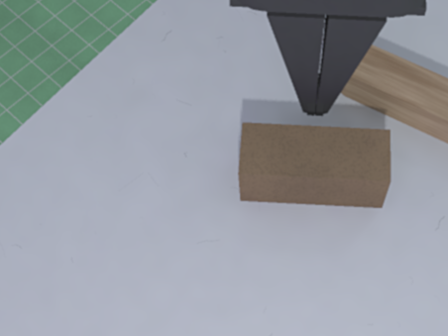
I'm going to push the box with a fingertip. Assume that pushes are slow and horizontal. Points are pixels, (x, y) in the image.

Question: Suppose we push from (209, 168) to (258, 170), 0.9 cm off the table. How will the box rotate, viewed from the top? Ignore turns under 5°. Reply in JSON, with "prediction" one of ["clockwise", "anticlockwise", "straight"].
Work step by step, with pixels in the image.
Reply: In the image, it goes mostly right.
The center of mass is at (313, 166). Projected to the push's height, it's at (312, 173).
The push's line passes through the center of mass.
Pushing right, through the center of mass, slides it with almost no turn.
Answer: {"prediction": "straight"}
